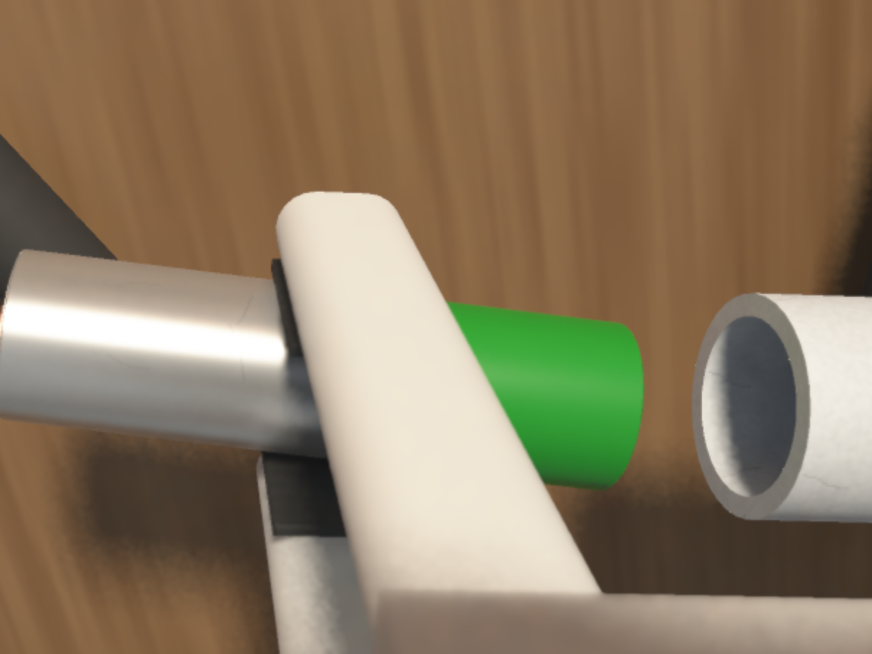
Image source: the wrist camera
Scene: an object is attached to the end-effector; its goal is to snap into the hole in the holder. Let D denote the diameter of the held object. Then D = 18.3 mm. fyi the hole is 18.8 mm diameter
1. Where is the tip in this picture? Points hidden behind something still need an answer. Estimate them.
(610, 406)

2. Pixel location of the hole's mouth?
(745, 405)

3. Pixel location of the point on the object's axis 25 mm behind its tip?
(382, 379)

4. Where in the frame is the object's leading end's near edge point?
(645, 407)

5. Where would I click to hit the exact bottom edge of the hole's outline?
(744, 496)

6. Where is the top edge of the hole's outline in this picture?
(745, 316)

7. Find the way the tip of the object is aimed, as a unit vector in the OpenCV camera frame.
[0.99, 0.12, 0.03]

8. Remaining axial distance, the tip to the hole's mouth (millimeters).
12 mm

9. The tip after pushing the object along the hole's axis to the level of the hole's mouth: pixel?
(718, 409)

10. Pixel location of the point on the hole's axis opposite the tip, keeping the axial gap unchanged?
(631, 402)

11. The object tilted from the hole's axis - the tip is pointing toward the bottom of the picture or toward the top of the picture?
down

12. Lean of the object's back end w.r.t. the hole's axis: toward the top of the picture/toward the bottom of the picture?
up

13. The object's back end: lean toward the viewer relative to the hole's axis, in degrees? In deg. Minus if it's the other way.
-1

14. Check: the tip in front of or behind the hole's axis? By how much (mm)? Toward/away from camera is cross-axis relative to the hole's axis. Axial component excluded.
behind, 6 mm

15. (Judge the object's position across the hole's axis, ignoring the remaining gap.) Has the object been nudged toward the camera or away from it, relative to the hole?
Away from it

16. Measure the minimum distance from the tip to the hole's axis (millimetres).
6 mm
